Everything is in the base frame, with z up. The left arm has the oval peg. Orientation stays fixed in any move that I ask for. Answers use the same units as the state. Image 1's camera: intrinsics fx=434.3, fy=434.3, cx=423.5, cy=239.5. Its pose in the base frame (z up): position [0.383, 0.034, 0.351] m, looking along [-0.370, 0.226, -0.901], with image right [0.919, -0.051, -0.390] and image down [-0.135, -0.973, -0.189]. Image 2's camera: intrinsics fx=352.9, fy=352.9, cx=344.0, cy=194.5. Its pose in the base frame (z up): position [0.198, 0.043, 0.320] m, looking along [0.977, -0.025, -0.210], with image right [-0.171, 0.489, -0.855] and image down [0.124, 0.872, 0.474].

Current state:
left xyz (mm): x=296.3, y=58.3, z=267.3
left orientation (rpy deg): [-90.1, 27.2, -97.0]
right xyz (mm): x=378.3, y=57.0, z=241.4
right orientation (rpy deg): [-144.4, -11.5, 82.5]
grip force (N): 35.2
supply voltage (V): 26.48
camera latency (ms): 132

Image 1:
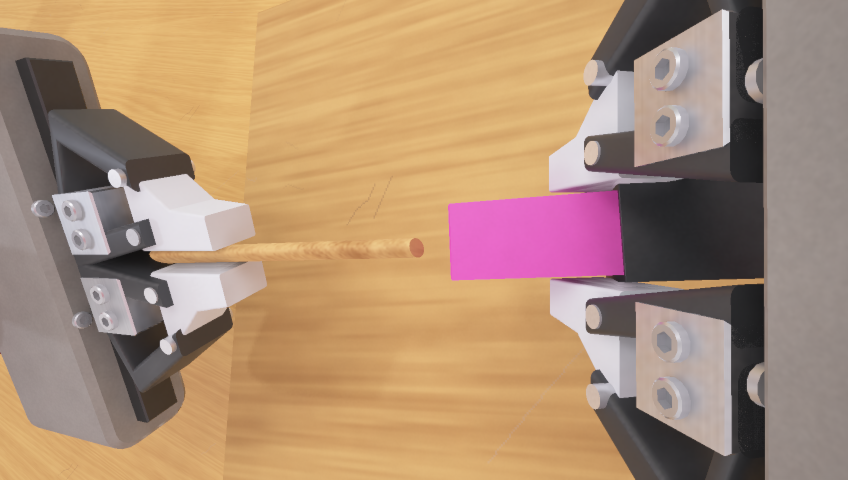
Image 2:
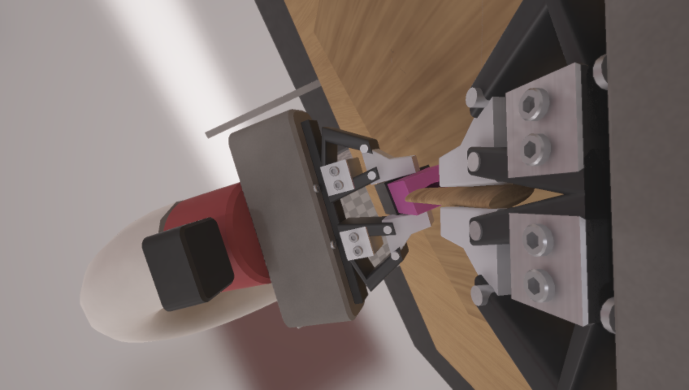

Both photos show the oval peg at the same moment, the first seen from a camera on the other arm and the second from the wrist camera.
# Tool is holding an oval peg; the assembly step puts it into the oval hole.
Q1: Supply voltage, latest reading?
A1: 26.48 V
